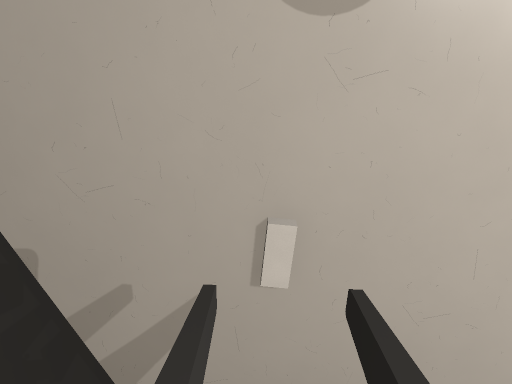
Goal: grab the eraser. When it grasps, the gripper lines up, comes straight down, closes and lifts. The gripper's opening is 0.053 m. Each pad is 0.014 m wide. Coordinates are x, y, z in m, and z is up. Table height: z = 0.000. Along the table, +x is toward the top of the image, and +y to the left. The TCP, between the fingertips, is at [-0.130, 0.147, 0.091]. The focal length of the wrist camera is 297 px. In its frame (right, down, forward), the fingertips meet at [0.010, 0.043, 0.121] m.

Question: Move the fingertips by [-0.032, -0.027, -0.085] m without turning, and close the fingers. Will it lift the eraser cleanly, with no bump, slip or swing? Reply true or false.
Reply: false
